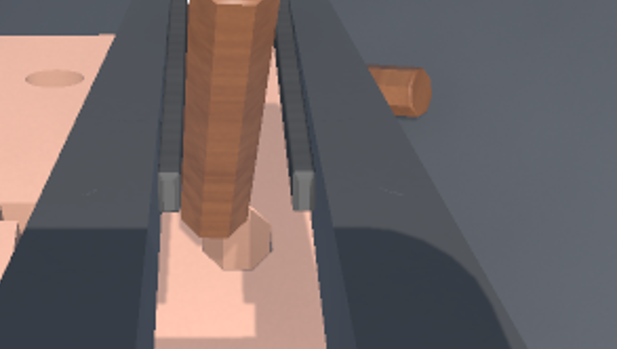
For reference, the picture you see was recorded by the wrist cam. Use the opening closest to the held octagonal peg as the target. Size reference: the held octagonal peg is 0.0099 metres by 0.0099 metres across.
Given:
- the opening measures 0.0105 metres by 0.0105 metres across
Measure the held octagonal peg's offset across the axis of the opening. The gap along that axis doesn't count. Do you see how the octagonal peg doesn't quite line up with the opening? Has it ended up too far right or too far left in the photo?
It's ended up too far left.
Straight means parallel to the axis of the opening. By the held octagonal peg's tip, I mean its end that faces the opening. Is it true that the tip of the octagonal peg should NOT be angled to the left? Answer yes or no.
yes
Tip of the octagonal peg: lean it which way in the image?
Right
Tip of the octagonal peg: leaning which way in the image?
Left
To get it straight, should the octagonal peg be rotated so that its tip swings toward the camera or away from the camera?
Toward the camera
